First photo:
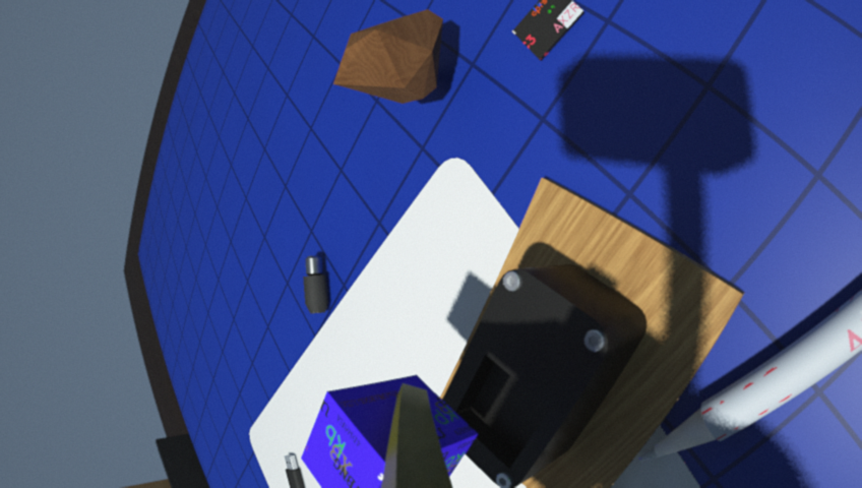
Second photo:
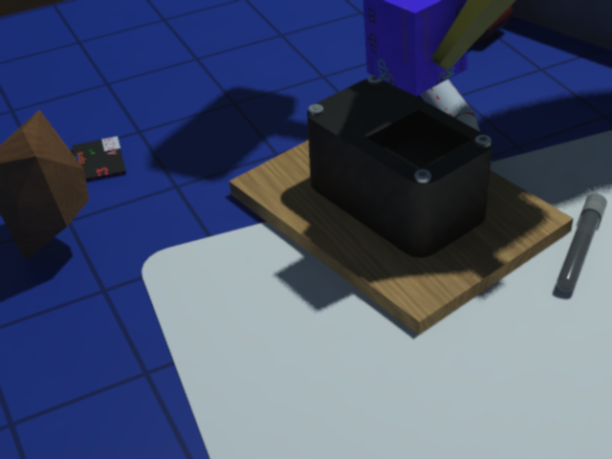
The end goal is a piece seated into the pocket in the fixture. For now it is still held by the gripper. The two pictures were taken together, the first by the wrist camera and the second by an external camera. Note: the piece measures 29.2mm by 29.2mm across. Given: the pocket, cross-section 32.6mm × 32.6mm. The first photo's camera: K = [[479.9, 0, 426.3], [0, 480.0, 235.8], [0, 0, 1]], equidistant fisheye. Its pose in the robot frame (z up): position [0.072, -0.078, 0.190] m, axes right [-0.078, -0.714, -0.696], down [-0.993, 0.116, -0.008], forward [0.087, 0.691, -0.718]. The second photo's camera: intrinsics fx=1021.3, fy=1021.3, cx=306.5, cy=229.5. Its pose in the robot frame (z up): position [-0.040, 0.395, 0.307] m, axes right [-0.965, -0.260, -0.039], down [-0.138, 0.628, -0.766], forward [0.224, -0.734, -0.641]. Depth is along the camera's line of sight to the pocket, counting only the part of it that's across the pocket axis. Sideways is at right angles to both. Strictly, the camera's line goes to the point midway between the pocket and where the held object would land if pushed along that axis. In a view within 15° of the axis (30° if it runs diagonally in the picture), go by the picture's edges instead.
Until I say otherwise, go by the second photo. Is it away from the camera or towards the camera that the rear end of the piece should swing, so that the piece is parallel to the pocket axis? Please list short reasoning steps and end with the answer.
If it were straight, the piece would be seen about 59° from end-on
It's seen about 61° from end-on
Its rear end leans 61 - 59 = 2° away from the camera, so its leading end points towards the camera
So: Towards
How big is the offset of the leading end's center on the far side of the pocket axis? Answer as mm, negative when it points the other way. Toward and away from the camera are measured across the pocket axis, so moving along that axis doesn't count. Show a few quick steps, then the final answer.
The second photo: leading end at (416,71), pocket at (418,138)
The first photo: leading end at (427,435), pocket at (497,412)
Let g be the gap along the axis, d the offset away from the second photo's camera, and s the offset to the right in the second photo
s ≈ -1.9 mm
In the second photo it looks 27.7 mm out along the axis: 0.82 g + 0.57 d = 27.7
In the first photo it looks 23.7 mm out along the axis: 0.64 g - 0.73 d + 0.23 s = 23.7
Solving: g = 35.3 mm, d = -2.1 mm
So: -2.1
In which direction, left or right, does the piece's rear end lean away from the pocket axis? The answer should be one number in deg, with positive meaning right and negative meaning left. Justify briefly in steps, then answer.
Leading end at (416,71)
30 mm back along its center line: (415,4)
If it were straight, that would be at (418,5)
The difference has a component of 3.6 px left
At about 2.53 px/mm, that's 3.6 / 2.53 = 1.4 mm
Its rear end leans asin(1.4 / 30) = 3° that way, so its leading end points right
So: -3
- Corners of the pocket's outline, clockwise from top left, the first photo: (485,354), (549,408), (509,469), (453,415)
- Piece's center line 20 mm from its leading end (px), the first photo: (382,450)
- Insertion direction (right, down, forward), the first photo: [0.70, 0.01, 0.72]
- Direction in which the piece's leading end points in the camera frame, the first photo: [0.67, 0.07, 0.74]
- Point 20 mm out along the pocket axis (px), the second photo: (420,99)
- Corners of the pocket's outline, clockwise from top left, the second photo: (366,137), (418,109), (471,139), (418,169)
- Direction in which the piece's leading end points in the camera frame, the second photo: [0.08, 0.79, 0.60]
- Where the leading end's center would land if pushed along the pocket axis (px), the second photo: (414,140)
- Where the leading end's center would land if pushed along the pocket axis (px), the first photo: (492,408)
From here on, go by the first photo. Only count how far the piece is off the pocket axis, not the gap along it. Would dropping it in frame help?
Yes
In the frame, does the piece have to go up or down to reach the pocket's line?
It has to go down in the frame.
